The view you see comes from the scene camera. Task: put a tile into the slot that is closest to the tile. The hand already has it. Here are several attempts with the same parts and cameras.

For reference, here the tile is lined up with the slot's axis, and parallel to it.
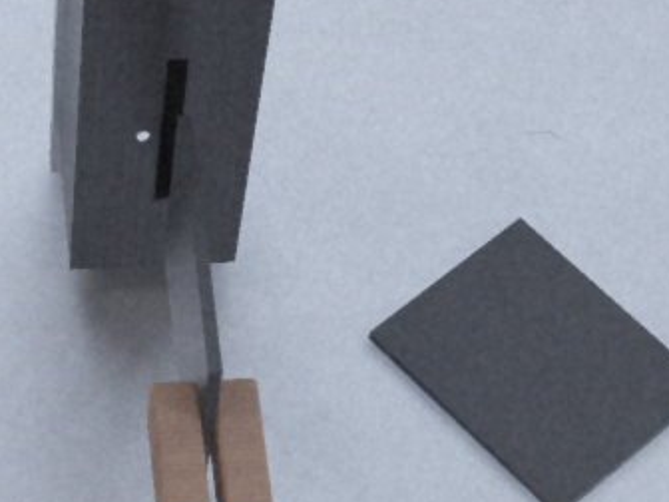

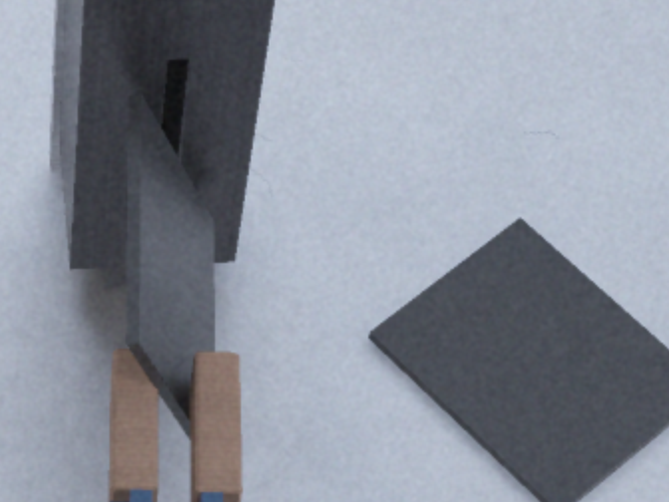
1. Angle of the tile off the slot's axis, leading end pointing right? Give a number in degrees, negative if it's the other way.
5

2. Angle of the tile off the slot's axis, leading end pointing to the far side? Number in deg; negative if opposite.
1

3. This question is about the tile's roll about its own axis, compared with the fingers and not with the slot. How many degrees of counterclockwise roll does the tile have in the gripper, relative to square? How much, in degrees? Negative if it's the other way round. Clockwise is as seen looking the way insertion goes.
22

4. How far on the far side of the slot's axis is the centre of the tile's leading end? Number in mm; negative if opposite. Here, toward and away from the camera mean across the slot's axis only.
4

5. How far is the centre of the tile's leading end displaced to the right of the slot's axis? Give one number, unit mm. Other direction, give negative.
0
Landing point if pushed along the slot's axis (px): (170, 145)
